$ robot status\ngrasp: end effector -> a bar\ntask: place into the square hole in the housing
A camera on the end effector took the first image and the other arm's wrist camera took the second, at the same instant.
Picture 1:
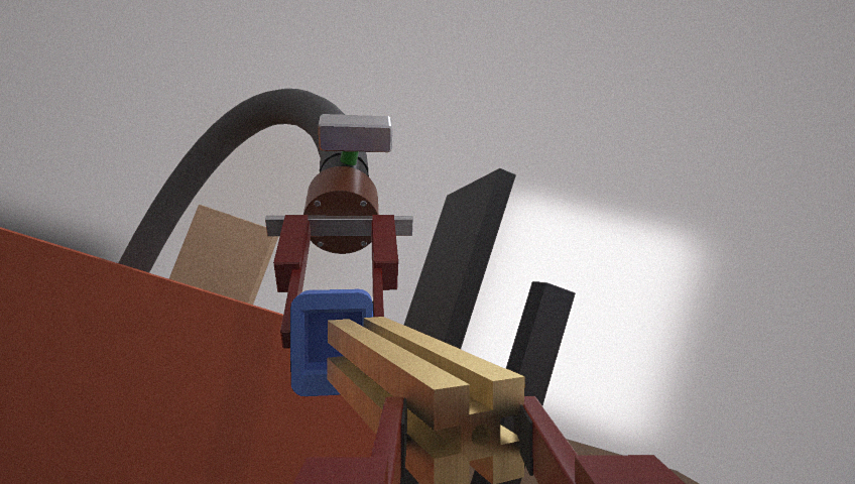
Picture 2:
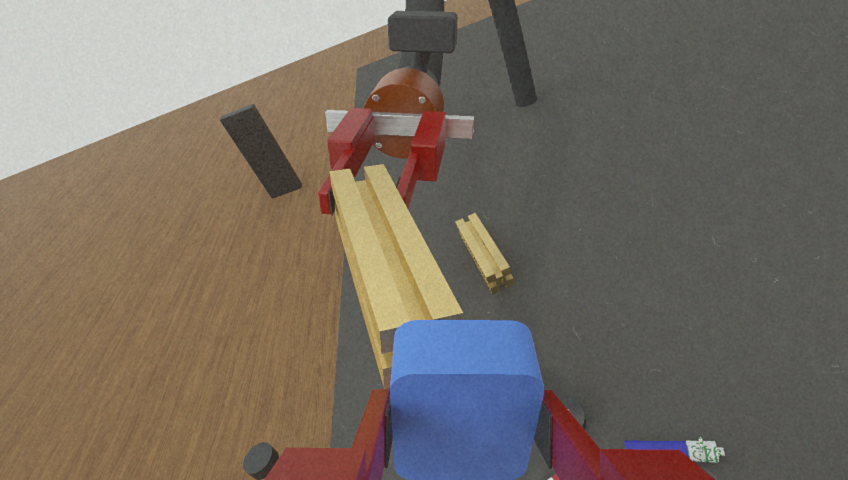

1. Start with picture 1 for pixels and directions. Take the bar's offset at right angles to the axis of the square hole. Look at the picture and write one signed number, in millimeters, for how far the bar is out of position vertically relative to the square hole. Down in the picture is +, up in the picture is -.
+1.1 mm
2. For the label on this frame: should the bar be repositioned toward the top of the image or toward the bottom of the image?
Top
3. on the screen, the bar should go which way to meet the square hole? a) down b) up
b
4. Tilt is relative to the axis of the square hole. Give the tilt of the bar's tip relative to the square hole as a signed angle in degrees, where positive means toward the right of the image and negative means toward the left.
-17°
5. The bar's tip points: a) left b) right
a
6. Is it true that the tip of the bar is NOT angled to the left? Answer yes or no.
no
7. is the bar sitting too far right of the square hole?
yes
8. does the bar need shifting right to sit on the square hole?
no
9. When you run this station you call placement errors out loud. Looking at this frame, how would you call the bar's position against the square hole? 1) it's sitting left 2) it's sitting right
2
